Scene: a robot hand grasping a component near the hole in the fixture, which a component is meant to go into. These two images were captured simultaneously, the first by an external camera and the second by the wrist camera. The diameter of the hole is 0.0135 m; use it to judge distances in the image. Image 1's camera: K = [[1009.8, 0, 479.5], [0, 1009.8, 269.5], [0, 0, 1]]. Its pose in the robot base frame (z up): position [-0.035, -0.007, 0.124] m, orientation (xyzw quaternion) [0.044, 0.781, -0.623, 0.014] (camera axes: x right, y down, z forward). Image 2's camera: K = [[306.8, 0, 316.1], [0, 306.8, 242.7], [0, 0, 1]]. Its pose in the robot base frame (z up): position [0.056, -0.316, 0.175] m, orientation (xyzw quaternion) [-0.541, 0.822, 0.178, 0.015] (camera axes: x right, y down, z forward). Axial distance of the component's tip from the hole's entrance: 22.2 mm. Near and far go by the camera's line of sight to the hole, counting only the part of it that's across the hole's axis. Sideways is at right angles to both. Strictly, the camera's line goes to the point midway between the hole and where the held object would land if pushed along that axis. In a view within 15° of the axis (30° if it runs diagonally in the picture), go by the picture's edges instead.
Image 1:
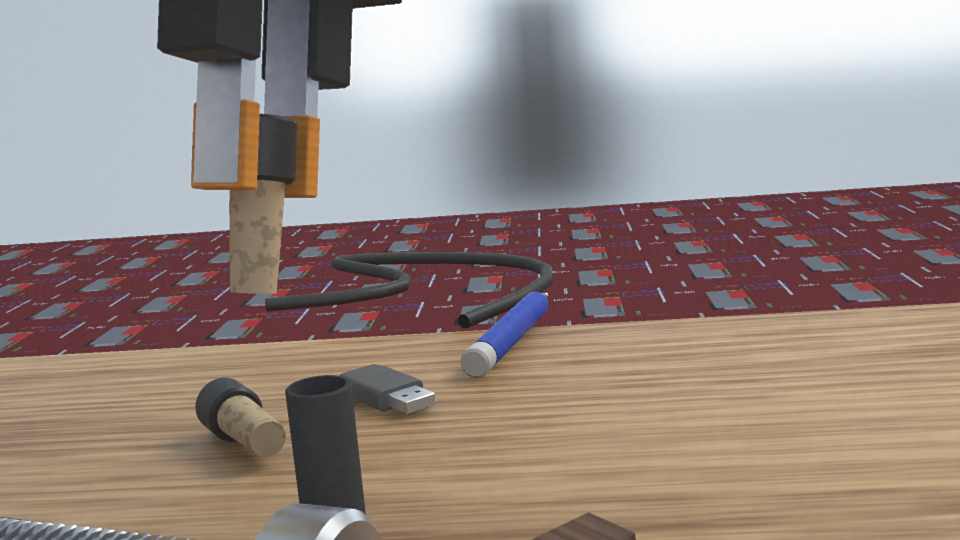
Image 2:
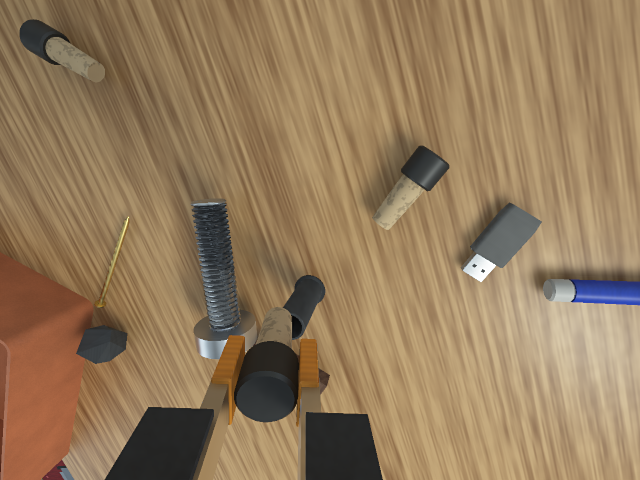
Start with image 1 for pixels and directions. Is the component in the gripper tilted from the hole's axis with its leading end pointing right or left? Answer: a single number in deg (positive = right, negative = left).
-9

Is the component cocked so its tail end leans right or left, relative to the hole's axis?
Right

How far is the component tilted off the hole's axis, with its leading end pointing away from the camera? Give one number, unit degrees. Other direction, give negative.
-11

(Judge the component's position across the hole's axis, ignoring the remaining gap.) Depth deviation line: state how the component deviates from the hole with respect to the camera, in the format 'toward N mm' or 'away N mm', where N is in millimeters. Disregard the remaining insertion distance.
away 12 mm

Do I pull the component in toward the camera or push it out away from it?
Pull it in toward the camera, 12 mm.
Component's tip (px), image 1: (253, 292)
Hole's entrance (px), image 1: (318, 385)
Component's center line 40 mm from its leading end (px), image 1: (259, 130)
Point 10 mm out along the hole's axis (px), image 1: (313, 346)
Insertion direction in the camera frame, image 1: [0.08, 0.97, 0.22]
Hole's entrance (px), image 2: (289, 326)
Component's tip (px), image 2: (278, 318)
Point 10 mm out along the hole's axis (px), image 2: (282, 337)
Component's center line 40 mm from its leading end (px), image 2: (266, 391)
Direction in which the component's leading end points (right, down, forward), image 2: [-0.04, -0.30, 0.95]
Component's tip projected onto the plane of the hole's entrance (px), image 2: (293, 295)
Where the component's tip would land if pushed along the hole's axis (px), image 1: (264, 377)
